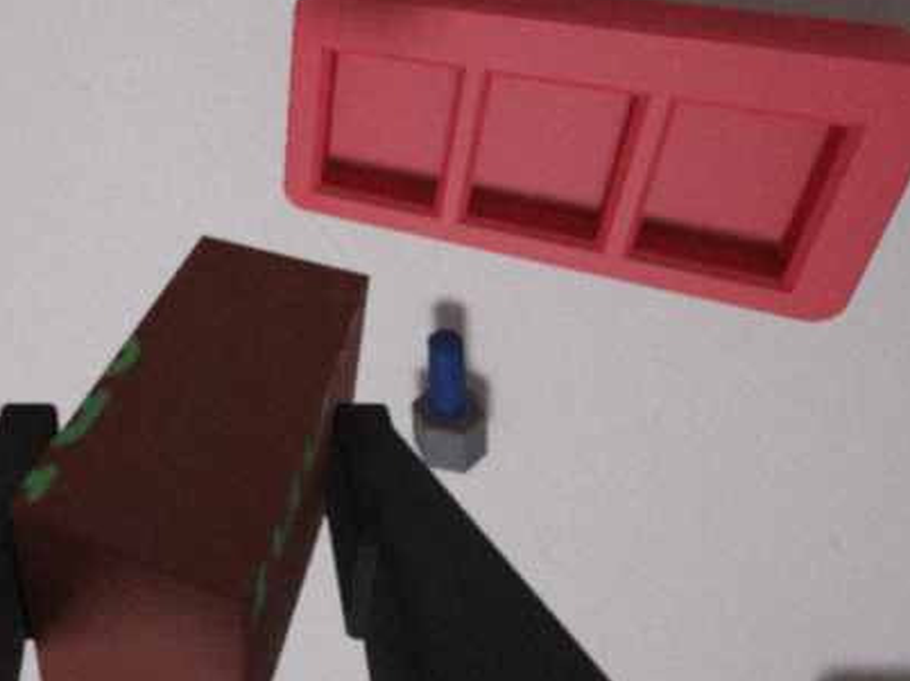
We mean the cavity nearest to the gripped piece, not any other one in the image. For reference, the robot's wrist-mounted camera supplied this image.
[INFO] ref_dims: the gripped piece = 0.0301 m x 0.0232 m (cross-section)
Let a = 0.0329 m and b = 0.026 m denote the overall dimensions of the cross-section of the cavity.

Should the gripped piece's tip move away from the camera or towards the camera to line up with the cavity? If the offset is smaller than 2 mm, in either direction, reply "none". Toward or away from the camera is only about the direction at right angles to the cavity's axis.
none

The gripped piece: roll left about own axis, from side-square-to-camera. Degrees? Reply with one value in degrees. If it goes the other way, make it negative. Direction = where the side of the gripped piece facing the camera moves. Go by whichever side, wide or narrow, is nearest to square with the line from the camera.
16.3

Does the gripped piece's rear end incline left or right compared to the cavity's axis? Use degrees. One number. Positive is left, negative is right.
0.0

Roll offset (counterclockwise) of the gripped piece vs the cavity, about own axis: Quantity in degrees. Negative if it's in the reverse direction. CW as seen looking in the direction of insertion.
0.0

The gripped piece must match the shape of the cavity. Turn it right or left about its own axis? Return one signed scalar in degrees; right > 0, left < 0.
0.0
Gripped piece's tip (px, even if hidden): (278, 338)
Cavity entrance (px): (382, 134)
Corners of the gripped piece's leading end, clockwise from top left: (207, 236), (367, 275), (347, 434), (206, 390)
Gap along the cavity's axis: 70.1 mm
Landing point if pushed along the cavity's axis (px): (379, 129)
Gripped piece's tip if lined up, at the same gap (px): (283, 345)
